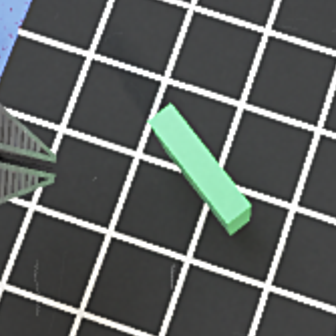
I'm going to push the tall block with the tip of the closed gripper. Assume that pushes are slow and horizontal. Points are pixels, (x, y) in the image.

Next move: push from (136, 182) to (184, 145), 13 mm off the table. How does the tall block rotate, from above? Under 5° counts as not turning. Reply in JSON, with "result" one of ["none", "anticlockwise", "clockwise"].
{"result": "clockwise"}
